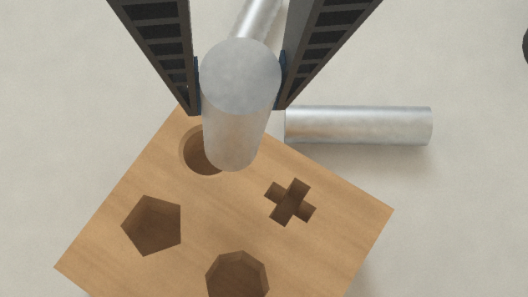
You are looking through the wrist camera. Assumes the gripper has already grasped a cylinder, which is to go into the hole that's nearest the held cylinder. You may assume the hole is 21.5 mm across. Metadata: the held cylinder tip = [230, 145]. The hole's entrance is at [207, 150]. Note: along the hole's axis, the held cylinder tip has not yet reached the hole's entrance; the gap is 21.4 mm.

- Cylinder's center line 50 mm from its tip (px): [236, 103]
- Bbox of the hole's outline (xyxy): [182, 127, 232, 173]
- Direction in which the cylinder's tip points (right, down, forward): [0.06, 0.20, 0.98]
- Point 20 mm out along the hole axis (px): [206, 132]
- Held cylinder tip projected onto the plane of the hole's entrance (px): [229, 164]
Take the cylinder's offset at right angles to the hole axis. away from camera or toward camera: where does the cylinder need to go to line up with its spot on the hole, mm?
away from camera, 6 mm
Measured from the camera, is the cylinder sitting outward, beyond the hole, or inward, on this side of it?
Inward
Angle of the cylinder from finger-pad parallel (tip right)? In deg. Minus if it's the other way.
0
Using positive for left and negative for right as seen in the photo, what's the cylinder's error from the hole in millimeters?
-9 mm
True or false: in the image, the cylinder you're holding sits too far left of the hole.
False
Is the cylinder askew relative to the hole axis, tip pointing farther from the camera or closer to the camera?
Farther
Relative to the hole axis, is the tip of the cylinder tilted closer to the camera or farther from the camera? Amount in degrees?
Farther, 8°
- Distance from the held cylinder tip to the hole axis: 11 mm
